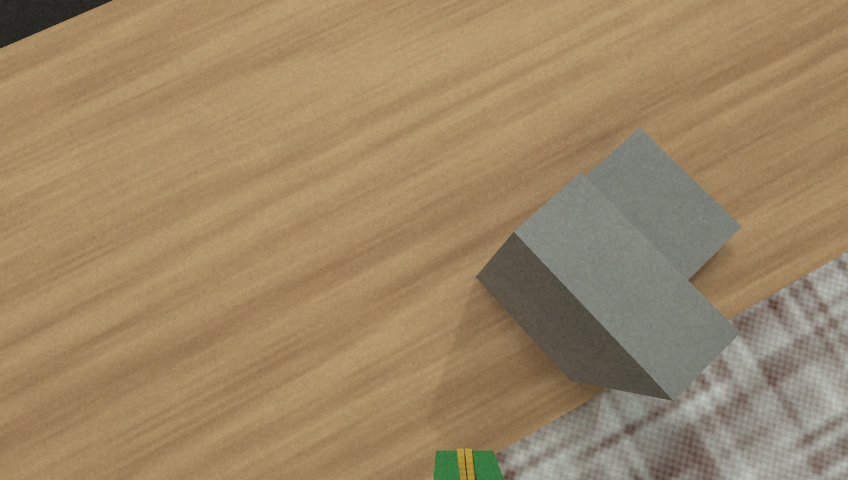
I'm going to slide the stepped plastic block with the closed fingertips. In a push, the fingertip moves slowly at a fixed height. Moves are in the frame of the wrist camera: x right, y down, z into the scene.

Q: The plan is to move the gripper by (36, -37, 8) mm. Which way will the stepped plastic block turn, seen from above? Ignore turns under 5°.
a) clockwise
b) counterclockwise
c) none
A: c

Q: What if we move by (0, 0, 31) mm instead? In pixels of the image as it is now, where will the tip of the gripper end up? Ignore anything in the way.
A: (454, 414)

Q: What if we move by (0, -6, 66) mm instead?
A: (447, 360)

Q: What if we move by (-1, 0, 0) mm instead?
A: (459, 465)

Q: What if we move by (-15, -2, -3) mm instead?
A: (384, 462)

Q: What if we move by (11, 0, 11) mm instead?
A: (508, 444)

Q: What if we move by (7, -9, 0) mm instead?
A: (498, 421)
